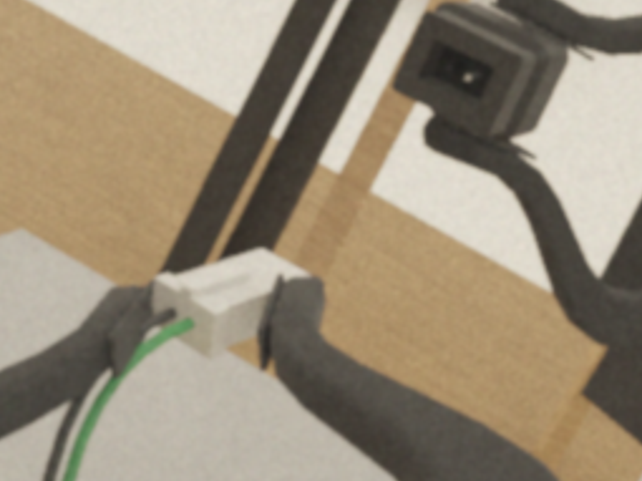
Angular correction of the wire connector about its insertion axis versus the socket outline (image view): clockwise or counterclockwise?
clockwise

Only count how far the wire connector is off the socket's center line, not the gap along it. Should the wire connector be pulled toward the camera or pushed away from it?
pulled

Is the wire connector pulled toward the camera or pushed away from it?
pushed

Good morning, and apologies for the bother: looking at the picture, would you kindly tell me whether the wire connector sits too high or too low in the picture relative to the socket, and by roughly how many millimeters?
Too low, by 20 mm

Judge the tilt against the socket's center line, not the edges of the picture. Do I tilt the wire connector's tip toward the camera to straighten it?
No.

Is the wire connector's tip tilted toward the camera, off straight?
Yes.

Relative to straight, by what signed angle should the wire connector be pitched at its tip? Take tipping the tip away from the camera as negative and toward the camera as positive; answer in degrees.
-20.2°

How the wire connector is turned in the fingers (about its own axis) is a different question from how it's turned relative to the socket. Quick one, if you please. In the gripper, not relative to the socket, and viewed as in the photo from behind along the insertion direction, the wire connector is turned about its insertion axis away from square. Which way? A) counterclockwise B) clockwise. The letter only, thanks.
B

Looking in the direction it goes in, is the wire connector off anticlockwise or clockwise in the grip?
clockwise
